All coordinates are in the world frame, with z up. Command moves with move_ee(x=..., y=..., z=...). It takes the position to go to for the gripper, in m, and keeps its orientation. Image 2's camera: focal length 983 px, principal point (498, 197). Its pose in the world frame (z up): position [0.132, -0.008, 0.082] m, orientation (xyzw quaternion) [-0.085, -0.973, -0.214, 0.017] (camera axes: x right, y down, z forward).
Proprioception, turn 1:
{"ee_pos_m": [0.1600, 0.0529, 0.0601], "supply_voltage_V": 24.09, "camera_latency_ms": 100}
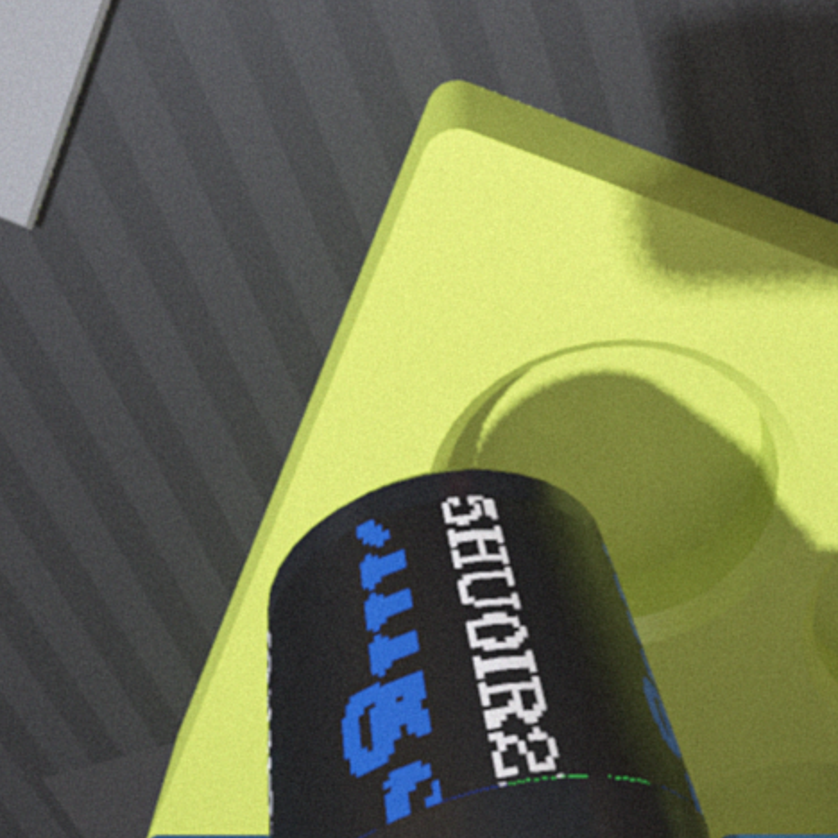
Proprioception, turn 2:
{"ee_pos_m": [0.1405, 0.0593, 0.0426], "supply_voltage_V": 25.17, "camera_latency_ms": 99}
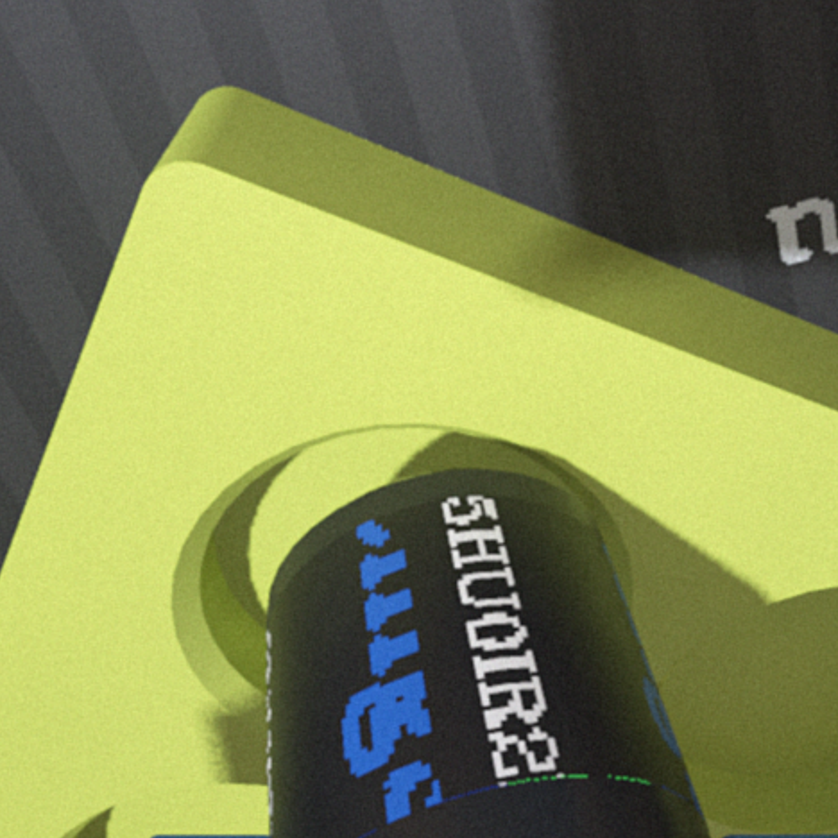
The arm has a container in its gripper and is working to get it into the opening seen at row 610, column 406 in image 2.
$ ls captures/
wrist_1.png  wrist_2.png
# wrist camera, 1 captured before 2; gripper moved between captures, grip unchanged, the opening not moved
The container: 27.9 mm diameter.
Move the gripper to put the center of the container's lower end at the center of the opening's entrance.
move_ee(x=0.1445, y=0.0657, z=0.0402)
